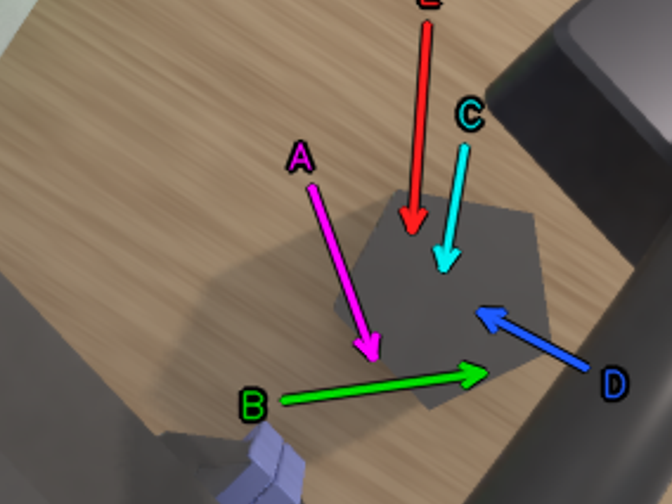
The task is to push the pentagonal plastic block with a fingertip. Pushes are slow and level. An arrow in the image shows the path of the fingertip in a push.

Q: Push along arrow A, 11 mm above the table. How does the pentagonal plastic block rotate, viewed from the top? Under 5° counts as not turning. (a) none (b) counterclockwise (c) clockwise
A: b
